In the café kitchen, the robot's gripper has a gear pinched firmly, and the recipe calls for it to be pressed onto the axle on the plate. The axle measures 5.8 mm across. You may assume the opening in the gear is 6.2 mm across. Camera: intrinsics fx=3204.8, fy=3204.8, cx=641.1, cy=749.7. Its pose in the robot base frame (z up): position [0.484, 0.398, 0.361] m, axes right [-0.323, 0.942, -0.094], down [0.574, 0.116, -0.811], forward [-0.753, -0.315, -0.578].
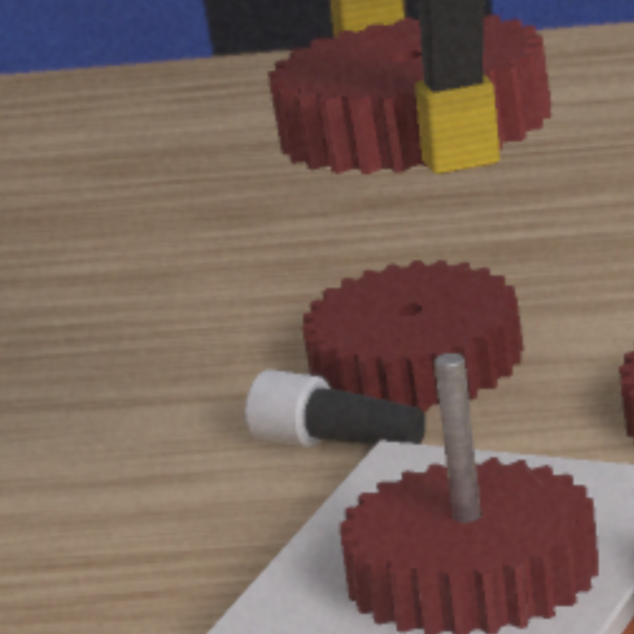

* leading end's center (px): (416, 127)
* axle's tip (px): (449, 358)
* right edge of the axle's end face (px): (464, 357)
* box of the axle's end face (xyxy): [434, 352, 464, 365]
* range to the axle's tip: 62.9 cm
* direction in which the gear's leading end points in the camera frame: [0.12, 0.87, 0.48]
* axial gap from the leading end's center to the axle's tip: 47.6 mm
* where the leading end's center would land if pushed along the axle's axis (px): (442, 360)
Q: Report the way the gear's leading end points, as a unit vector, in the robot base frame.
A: [0.10, 0.06, -0.99]
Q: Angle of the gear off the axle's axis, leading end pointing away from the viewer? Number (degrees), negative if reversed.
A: -3
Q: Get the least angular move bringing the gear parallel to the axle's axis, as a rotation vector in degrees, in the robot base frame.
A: [-4, 2, 0]
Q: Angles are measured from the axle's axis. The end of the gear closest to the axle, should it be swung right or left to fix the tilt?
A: It should be swung left.
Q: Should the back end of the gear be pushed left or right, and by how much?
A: Right, 3°
